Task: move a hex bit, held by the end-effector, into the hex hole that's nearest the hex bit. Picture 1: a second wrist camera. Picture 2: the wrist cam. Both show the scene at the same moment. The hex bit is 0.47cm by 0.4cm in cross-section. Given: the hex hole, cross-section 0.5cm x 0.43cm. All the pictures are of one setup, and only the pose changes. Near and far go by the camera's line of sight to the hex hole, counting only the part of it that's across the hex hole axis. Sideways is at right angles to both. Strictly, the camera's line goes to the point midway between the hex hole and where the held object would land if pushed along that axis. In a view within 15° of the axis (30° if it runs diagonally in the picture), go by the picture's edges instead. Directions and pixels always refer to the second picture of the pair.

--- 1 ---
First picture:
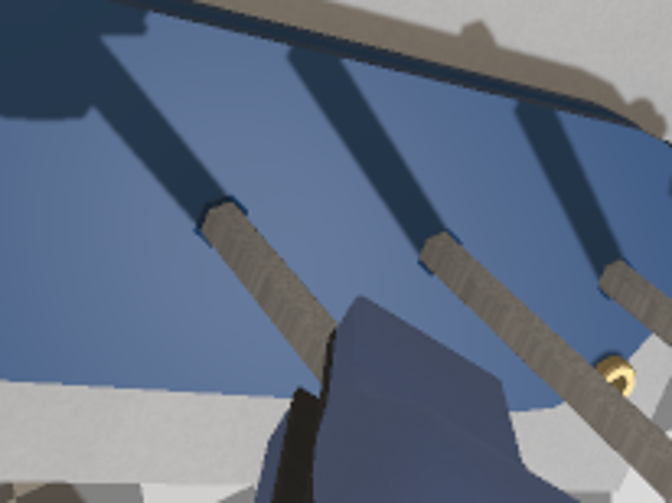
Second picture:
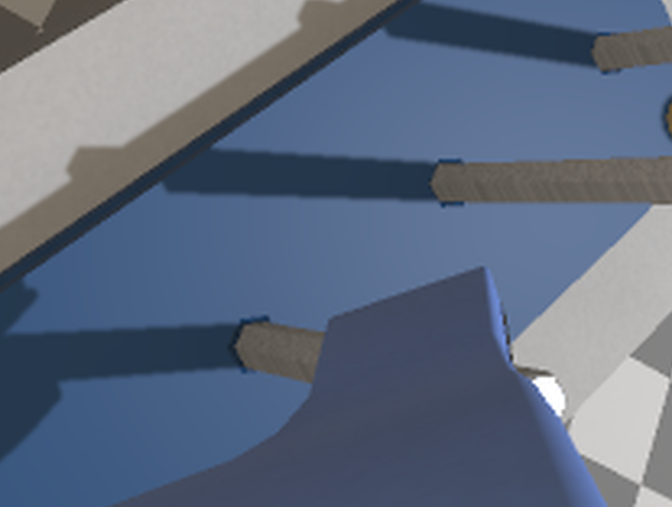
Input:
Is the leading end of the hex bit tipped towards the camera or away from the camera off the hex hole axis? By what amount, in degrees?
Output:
0°

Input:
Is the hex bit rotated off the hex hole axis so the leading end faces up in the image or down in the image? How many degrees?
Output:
0°

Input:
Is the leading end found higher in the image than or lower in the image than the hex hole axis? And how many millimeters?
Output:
0.0 mm
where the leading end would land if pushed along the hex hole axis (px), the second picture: (254, 344)

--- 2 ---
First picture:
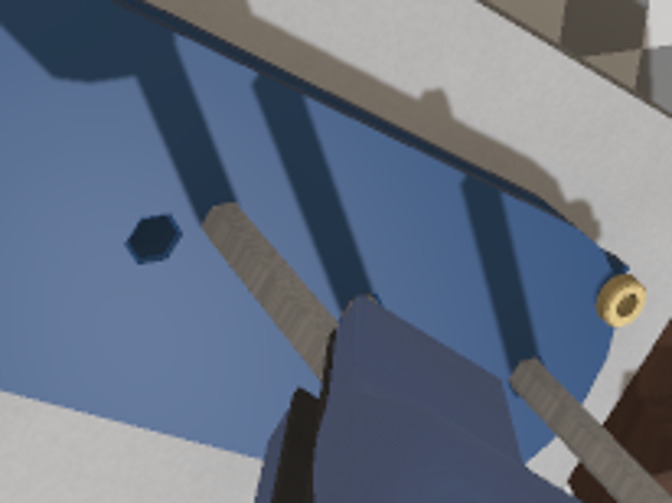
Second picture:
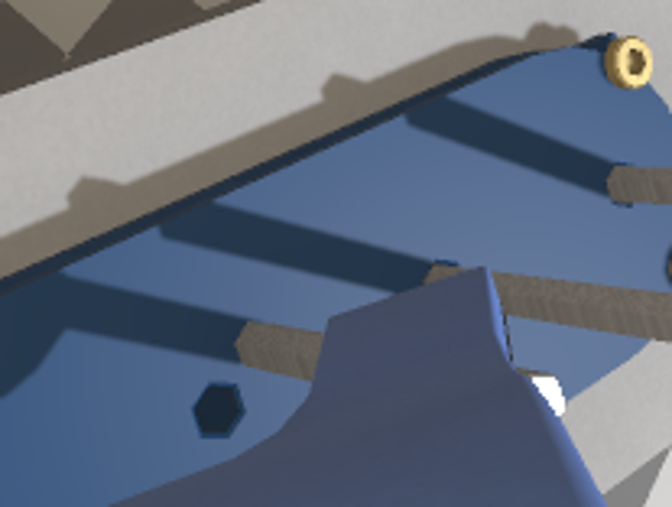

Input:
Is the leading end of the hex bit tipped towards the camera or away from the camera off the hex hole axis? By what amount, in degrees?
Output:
1° away

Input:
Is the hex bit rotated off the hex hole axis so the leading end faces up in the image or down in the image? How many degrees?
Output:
1° down

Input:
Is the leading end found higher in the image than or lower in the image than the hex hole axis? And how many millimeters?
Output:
6.8 mm higher
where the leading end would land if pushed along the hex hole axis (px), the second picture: (254, 343)

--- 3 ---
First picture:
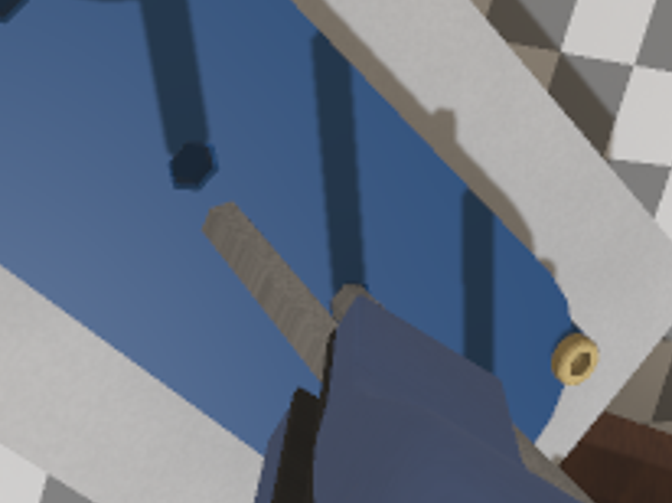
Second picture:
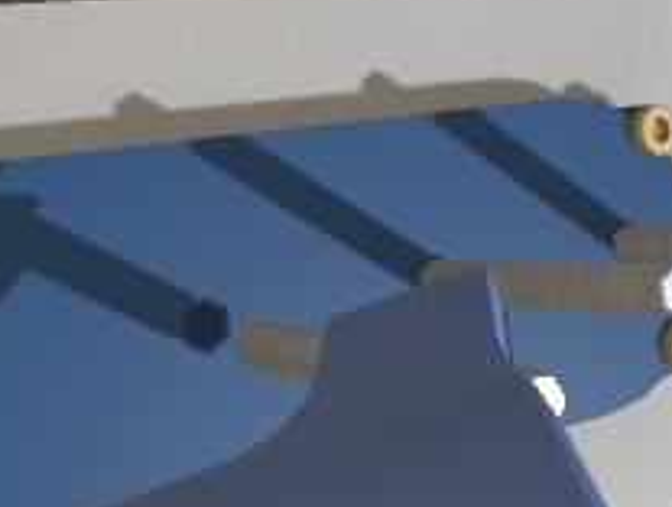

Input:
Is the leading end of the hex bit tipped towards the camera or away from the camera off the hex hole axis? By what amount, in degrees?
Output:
2° towards

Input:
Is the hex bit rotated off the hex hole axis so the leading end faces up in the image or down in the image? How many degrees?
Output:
1° up

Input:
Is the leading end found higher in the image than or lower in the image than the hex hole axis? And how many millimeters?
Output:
1.0 mm lower
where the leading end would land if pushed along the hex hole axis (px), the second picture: (228, 339)
